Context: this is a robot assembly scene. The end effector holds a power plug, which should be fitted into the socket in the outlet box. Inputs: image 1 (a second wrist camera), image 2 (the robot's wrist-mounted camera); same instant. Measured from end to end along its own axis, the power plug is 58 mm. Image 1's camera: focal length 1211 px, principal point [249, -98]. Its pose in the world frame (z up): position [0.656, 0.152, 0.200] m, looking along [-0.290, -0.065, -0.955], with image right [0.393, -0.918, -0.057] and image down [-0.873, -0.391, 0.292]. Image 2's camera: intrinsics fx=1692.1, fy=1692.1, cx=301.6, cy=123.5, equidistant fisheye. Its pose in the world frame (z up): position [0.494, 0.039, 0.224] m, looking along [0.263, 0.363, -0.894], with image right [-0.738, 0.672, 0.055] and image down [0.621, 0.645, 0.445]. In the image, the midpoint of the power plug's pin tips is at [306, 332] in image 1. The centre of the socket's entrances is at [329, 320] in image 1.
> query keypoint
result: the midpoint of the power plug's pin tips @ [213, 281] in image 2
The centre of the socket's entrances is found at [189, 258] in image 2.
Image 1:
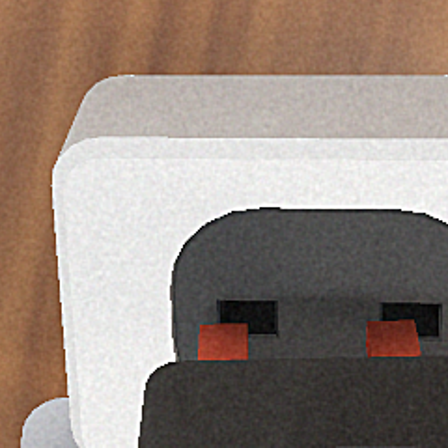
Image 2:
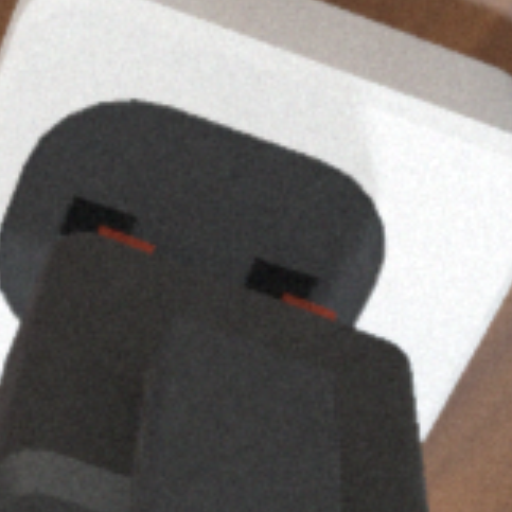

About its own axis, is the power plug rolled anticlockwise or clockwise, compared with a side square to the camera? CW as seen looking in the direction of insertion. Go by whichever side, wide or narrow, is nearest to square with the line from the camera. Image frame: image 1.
clockwise

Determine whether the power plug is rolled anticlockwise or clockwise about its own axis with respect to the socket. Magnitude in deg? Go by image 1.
0°

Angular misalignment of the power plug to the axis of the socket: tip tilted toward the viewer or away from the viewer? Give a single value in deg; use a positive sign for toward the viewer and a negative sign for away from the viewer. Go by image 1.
+1

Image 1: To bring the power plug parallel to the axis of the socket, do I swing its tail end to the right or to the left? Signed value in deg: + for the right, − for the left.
-3

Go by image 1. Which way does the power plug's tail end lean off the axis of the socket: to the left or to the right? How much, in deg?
3° right
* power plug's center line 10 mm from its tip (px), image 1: [310, 384]
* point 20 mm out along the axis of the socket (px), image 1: [330, 424]
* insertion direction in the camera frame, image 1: [0.06, -0.29, 0.95]
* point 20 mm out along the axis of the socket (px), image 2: [188, 358]
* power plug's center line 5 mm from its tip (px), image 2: [211, 304]
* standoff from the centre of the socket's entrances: 2.9 mm
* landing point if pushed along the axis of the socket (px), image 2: [212, 268]
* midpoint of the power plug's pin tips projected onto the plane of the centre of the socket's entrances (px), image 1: [307, 319]

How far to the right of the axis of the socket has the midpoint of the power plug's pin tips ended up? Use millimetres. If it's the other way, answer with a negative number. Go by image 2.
+2.7

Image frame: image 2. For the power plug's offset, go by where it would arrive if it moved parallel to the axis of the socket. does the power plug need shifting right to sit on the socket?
no
